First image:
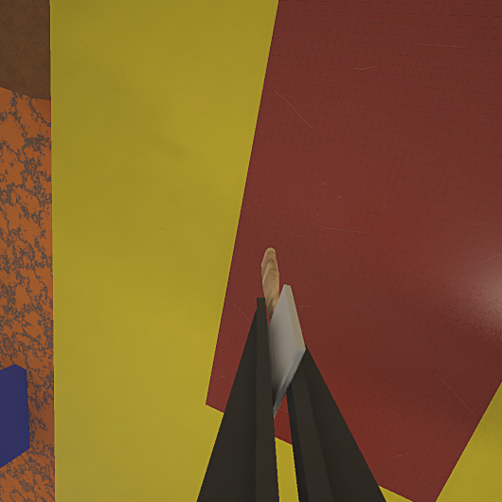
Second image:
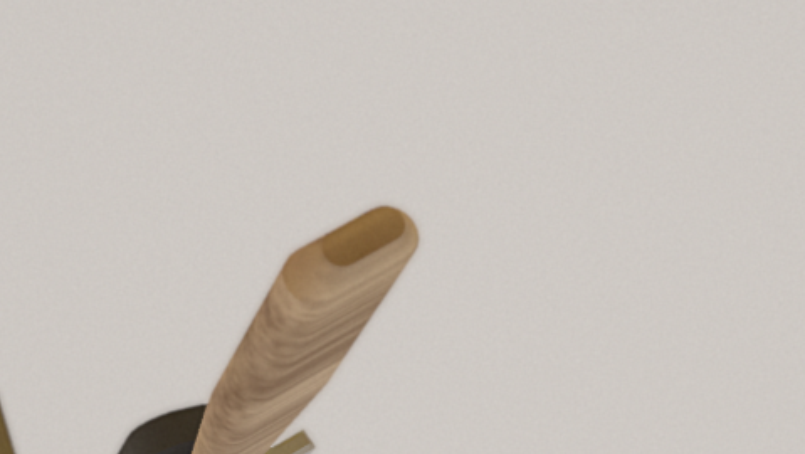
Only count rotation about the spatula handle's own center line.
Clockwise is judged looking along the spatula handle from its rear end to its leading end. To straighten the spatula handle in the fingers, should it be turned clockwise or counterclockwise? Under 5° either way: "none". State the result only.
counterclockwise

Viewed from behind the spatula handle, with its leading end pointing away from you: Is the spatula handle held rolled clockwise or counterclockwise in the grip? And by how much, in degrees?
clockwise, 17°

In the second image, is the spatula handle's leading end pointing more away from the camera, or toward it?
toward
